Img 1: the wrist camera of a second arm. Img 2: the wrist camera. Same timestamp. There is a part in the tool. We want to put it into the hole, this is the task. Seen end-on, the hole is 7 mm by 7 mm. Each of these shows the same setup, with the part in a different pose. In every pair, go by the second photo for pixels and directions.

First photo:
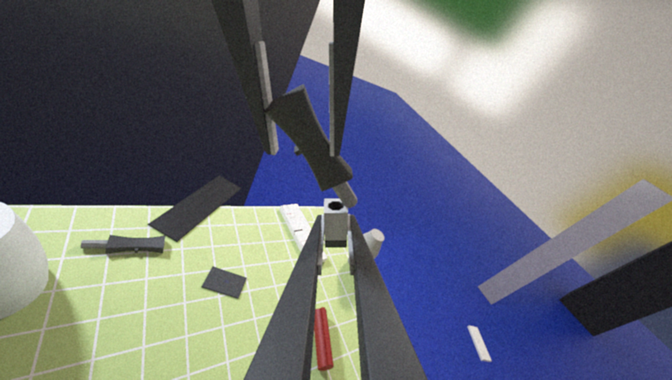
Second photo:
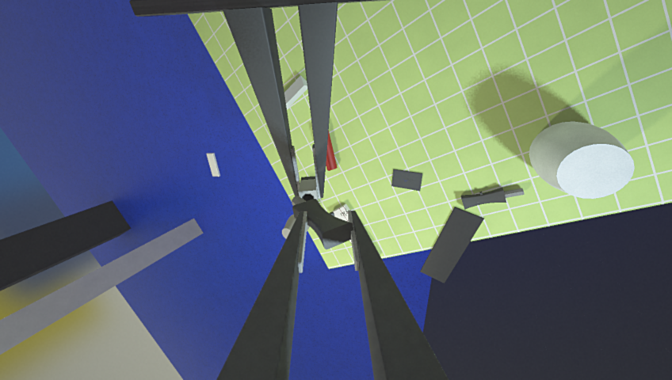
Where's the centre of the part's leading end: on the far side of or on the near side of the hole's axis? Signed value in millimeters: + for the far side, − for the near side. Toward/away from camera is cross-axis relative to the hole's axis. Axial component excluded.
2

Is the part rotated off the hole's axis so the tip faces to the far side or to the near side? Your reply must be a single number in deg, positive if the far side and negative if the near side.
16

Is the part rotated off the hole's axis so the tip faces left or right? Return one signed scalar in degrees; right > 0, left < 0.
-23

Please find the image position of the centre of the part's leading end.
[296, 201]

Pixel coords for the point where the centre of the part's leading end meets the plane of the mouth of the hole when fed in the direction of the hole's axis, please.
[296, 199]

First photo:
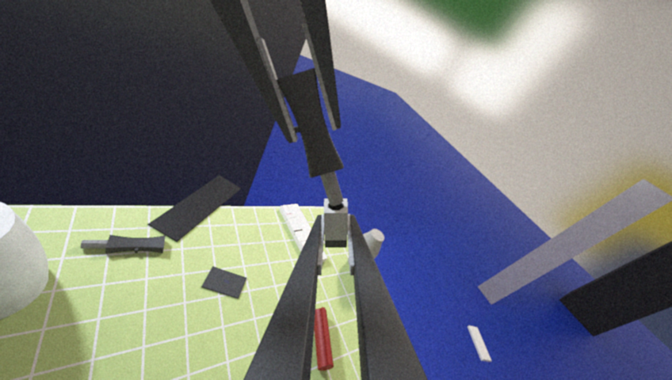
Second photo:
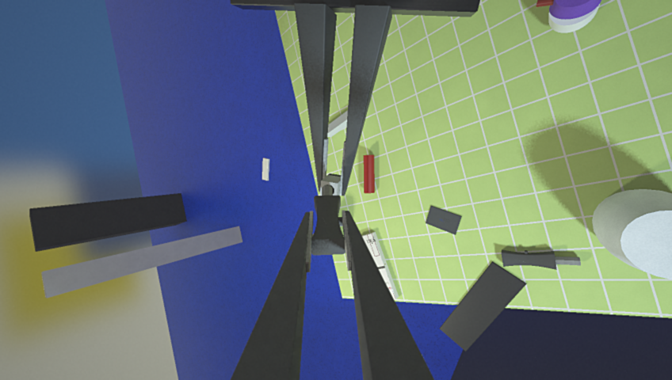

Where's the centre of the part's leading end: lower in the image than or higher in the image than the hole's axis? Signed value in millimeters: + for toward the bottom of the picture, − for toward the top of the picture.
-2

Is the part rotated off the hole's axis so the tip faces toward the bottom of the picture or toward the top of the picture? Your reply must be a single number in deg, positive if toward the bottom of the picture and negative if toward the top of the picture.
-11

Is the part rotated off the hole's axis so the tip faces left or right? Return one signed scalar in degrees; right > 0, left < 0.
-15

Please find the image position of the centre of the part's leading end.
[327, 189]

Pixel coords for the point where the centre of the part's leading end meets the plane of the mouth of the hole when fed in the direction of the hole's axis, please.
[328, 187]
